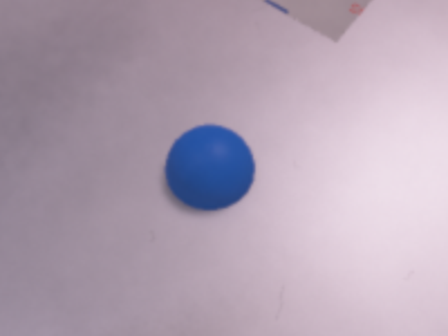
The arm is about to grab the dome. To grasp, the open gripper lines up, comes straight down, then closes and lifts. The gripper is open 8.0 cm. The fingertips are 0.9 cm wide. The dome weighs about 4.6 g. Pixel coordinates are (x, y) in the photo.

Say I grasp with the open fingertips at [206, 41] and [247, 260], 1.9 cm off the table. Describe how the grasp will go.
The fingers miss it, and close on air.
